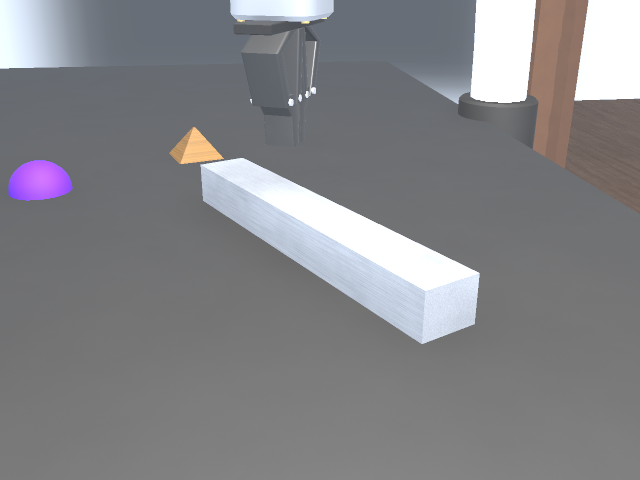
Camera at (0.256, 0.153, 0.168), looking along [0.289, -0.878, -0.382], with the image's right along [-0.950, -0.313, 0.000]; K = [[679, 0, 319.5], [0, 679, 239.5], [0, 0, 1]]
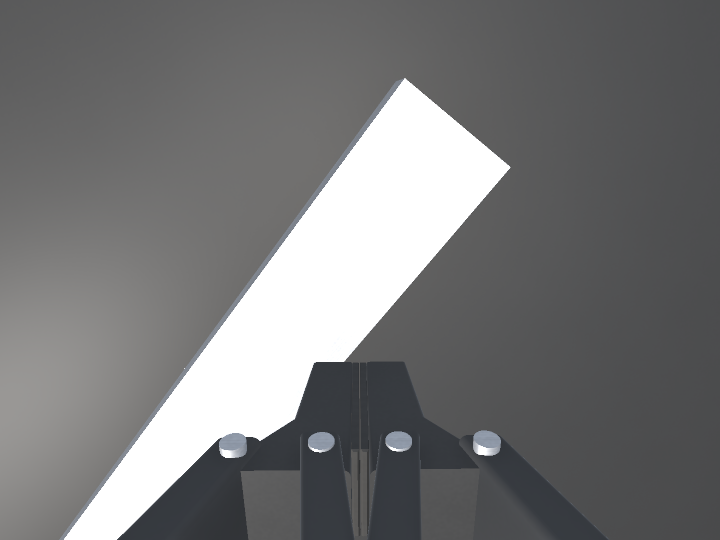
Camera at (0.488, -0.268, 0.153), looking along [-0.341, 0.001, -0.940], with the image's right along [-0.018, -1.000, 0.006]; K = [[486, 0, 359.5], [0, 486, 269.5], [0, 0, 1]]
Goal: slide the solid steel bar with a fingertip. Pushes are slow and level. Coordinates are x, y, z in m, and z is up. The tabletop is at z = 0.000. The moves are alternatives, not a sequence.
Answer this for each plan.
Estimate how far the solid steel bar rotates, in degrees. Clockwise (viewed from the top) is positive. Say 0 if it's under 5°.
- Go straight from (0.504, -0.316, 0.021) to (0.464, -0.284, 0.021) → 0
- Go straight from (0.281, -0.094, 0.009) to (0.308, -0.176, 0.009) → -13
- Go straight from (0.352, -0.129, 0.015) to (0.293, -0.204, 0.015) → -32
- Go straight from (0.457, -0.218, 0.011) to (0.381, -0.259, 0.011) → 33
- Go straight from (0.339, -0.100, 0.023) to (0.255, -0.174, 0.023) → -25
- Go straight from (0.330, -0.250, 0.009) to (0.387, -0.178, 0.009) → 32
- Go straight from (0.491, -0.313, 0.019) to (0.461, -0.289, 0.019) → 0
